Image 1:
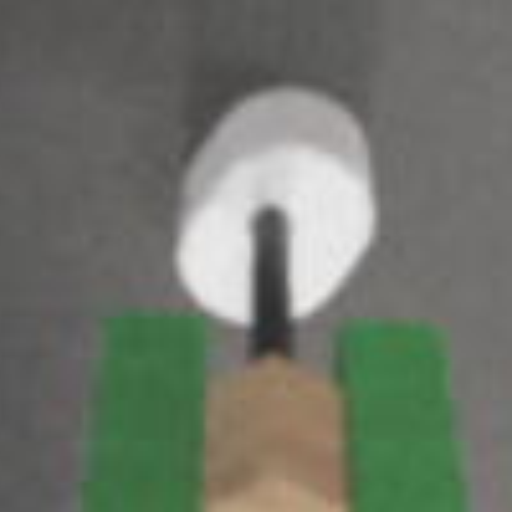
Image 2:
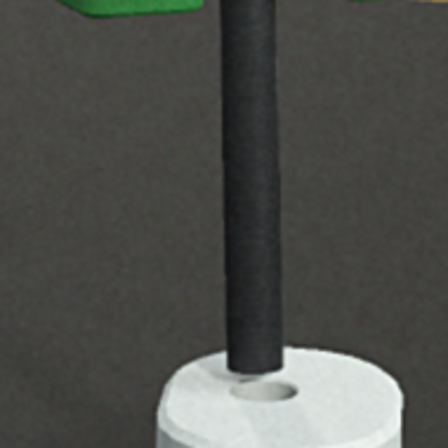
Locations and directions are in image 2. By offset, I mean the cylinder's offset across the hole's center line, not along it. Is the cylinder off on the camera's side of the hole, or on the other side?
the other side

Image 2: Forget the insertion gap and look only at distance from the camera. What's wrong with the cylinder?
Too far from the camera.

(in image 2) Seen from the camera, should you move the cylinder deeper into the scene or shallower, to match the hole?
Shallower

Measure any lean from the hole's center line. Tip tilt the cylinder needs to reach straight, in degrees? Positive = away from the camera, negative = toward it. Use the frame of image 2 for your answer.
+4°

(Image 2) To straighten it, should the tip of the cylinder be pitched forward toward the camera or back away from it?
The tip should be pitched back away from the camera.

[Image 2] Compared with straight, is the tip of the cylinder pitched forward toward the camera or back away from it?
The tip is pitched forward toward the camera.

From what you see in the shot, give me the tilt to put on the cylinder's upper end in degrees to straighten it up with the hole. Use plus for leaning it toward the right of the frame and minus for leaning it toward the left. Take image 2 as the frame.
2°

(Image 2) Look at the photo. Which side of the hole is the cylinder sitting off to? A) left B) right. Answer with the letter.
A

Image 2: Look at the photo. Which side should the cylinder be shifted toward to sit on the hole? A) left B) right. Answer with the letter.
B
